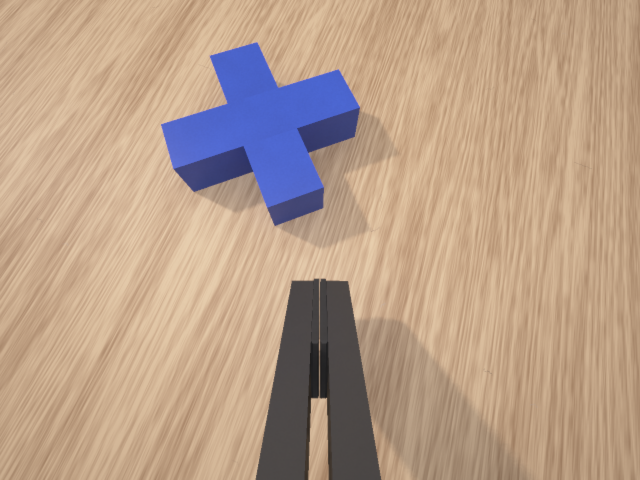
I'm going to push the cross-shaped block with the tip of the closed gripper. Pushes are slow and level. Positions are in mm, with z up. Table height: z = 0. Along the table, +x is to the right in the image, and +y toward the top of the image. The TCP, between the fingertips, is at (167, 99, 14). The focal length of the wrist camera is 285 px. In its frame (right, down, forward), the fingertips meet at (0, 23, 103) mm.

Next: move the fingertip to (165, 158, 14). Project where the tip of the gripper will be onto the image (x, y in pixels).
(316, 161)

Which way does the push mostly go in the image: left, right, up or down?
up

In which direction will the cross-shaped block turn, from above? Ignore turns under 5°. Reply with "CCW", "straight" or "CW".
CCW

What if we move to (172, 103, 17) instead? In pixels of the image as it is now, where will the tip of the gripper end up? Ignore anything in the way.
(334, 291)

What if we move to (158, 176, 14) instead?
(301, 128)

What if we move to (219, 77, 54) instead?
(575, 392)

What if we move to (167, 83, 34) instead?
(319, 354)
